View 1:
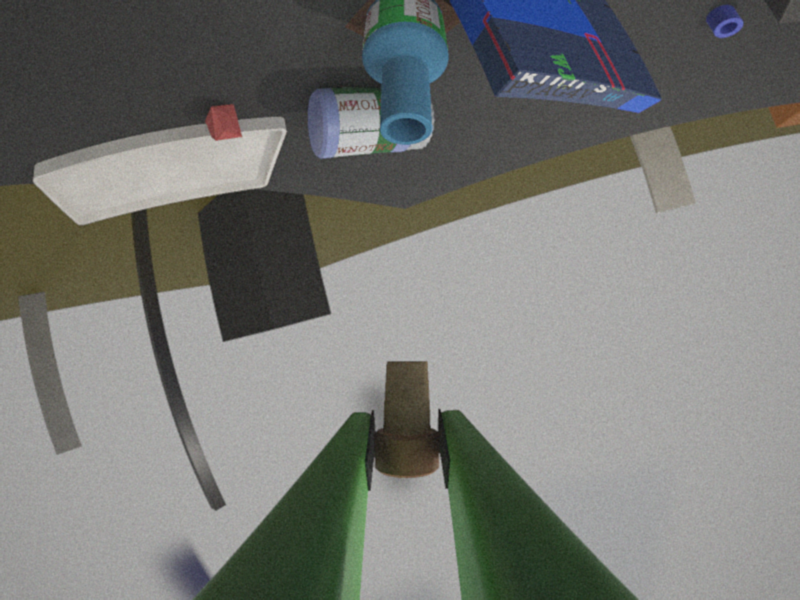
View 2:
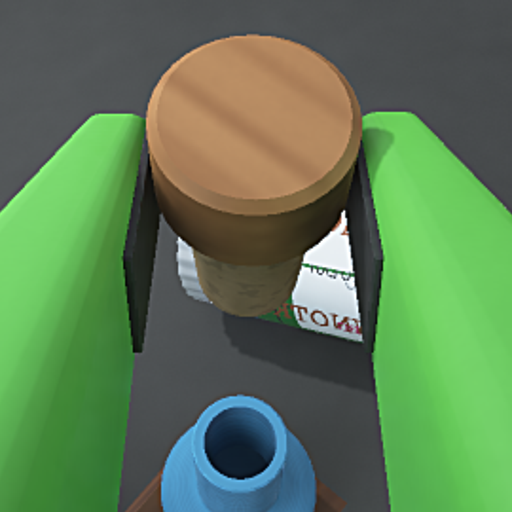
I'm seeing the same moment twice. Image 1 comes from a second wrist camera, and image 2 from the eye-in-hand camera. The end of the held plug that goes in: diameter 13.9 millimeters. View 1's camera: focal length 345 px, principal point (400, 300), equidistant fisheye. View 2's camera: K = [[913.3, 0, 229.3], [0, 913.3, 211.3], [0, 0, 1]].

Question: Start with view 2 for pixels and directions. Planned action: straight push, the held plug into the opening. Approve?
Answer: Yes. It's lined up and straight, so guide it straight in.
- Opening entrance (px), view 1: (406, 130)
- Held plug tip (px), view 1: (407, 361)
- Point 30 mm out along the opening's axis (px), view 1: (406, 200)
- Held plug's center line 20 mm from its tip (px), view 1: (406, 427)
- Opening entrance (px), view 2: (240, 442)
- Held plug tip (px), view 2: (247, 269)
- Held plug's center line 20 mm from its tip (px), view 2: (251, 187)
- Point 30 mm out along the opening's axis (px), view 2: (241, 397)
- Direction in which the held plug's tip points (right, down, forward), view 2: [0.00, 0.48, 0.88]
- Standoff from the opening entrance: 82 mm
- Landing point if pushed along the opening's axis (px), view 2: (240, 441)
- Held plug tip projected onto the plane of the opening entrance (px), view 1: (405, 130)
